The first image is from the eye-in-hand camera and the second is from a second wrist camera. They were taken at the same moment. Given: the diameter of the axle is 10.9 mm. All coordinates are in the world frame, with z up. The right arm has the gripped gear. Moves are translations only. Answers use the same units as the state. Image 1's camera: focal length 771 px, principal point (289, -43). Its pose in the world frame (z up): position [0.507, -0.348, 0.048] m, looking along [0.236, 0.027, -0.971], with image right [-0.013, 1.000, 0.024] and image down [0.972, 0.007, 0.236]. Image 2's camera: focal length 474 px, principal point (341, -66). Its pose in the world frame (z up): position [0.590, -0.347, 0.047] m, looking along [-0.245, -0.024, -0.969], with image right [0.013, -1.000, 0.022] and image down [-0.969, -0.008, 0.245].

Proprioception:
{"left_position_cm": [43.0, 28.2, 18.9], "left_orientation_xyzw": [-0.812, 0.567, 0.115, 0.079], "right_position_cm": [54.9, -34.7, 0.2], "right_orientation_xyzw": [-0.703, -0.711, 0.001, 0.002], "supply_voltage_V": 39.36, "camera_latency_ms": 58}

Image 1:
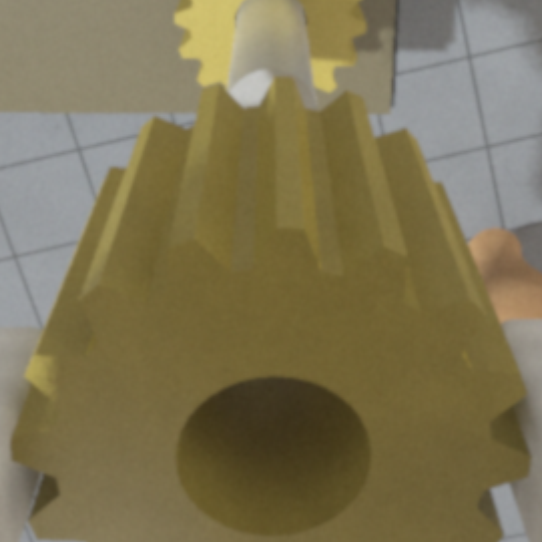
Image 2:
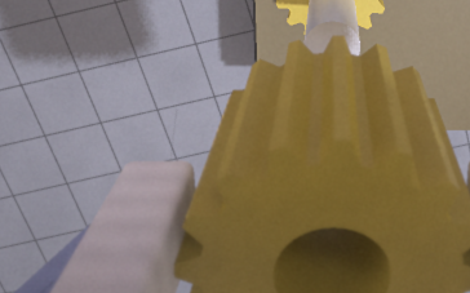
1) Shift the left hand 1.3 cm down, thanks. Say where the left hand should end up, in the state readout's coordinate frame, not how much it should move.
[43.0, 28.2, 17.6]
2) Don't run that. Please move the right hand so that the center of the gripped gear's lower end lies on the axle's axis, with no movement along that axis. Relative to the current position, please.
[0.0, 0.0, 0.0]
